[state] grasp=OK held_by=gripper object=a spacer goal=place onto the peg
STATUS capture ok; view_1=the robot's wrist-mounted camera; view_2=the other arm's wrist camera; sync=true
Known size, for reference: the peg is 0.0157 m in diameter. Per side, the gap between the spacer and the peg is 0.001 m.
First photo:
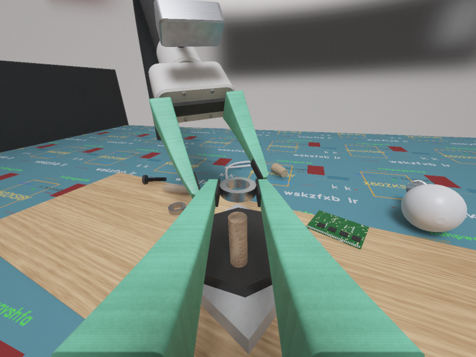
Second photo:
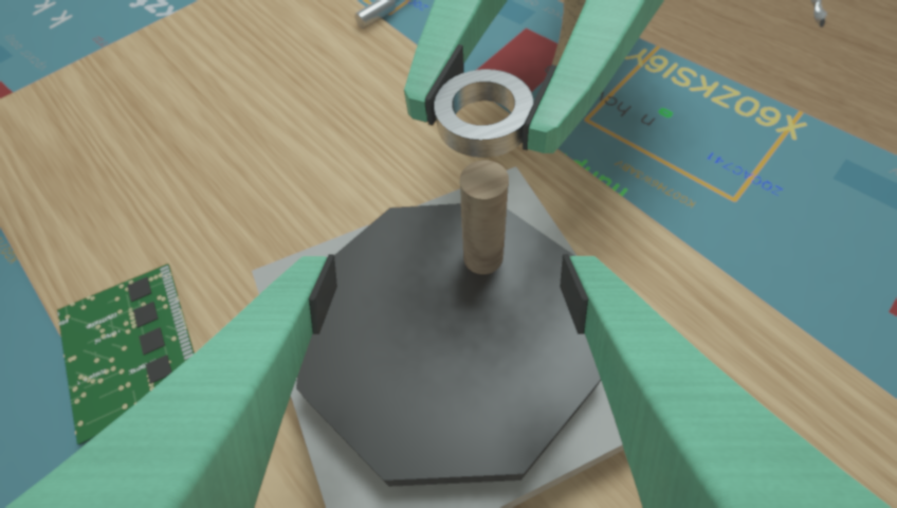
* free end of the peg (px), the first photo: x=237, y=217
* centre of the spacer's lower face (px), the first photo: x=238, y=193
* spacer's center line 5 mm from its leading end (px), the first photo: x=238, y=187
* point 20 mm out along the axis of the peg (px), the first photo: x=236, y=195
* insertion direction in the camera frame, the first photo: [0.03, 0.91, 0.41]
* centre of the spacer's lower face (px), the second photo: x=483, y=122
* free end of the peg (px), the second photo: x=484, y=179
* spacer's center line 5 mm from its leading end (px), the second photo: x=483, y=109
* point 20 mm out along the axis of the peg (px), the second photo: x=484, y=135
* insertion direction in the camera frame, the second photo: [0.05, 0.52, 0.85]
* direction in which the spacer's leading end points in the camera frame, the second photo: [0.07, 0.53, 0.84]
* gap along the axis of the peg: 22.9 mm
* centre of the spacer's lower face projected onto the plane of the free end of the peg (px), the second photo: x=483, y=174
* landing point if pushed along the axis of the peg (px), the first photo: x=238, y=218
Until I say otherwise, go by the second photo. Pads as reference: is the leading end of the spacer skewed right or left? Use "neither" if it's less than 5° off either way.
neither
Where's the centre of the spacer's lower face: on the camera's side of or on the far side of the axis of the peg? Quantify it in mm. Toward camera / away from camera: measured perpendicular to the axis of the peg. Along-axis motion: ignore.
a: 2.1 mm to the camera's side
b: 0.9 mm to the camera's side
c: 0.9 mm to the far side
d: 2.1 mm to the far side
d
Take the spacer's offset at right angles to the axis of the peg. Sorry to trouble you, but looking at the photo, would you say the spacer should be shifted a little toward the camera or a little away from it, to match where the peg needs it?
toward
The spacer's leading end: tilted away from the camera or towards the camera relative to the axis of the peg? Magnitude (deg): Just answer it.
towards, 1°
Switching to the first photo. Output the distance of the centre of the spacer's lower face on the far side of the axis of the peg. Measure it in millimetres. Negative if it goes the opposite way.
-1.9
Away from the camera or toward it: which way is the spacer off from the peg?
toward
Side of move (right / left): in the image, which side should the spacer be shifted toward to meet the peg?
Left
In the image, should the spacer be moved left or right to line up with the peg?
Left
